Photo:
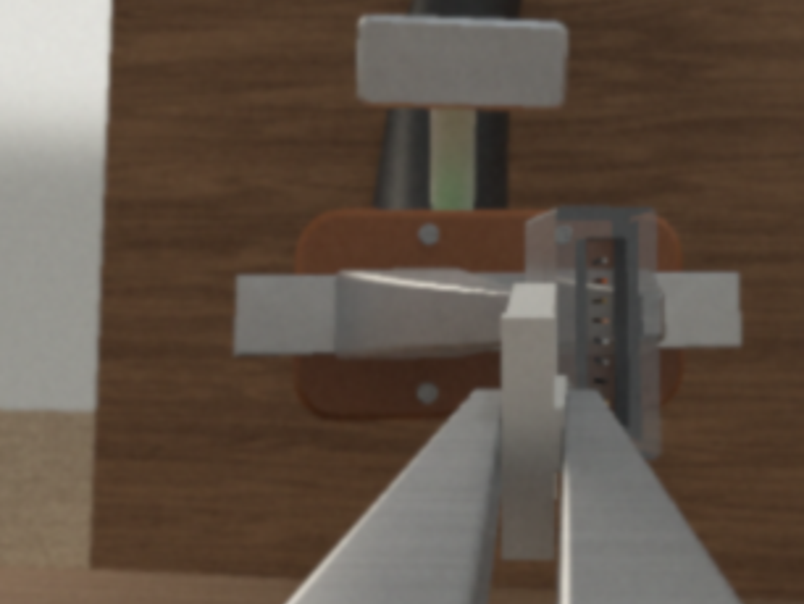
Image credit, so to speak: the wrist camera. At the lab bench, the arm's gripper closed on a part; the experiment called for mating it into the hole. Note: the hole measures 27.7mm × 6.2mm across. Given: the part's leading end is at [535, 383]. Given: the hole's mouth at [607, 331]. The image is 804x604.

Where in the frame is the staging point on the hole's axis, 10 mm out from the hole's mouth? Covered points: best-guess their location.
[623, 333]

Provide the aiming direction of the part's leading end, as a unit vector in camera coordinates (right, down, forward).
[0.01, -0.08, 1.00]

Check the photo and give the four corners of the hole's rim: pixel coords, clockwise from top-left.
[586, 237], [626, 237], [629, 427], [588, 428]

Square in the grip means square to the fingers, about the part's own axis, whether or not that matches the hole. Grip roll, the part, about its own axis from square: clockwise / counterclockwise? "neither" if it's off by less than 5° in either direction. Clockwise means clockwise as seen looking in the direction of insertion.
neither

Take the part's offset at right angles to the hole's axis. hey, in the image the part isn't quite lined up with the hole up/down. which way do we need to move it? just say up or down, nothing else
up

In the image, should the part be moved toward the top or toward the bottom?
Top

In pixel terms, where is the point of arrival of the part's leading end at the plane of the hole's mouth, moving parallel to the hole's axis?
[519, 376]

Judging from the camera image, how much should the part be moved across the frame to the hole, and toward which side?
13.2 mm toward the right

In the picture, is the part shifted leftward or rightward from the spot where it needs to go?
It's shifted leftward.

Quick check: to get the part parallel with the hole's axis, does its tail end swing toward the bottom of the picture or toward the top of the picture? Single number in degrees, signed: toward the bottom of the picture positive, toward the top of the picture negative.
-13

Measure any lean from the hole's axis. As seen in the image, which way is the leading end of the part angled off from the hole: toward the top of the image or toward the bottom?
top

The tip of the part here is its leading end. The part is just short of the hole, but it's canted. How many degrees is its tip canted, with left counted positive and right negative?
-12°

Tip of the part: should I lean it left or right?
Left.
